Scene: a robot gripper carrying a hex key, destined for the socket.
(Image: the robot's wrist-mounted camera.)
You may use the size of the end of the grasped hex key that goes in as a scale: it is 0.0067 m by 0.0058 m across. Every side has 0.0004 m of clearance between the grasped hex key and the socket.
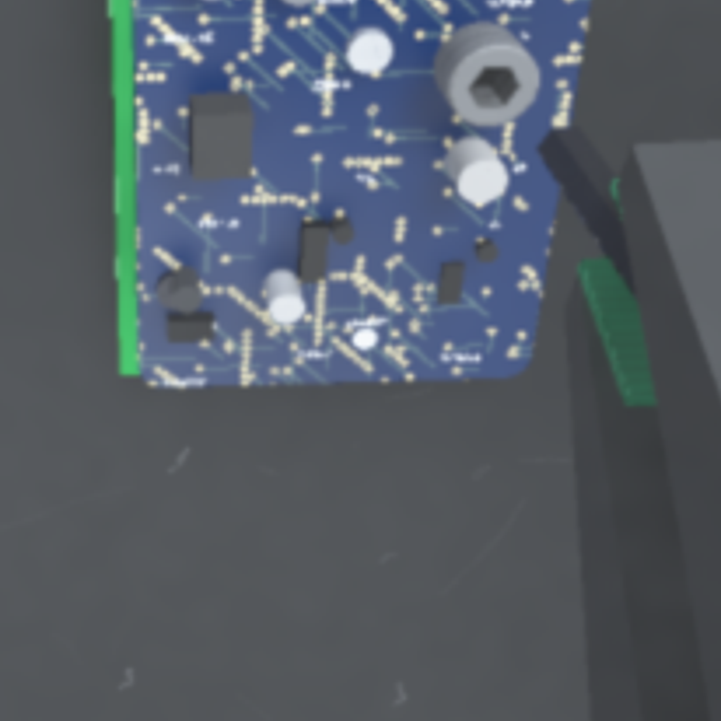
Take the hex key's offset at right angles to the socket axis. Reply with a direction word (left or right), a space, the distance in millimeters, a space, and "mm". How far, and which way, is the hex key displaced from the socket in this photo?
right 3 mm
